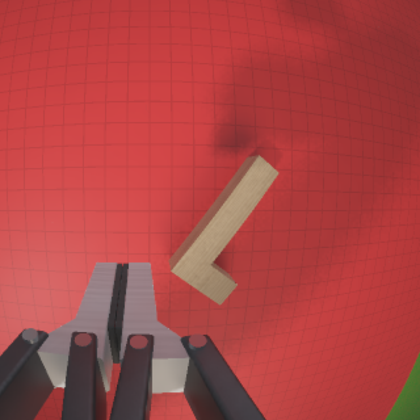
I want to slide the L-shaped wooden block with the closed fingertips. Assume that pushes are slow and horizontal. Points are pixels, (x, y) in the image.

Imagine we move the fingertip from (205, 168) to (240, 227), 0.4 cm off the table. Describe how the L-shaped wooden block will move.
It slides, and turns clockwise by about 45° (seen from above).
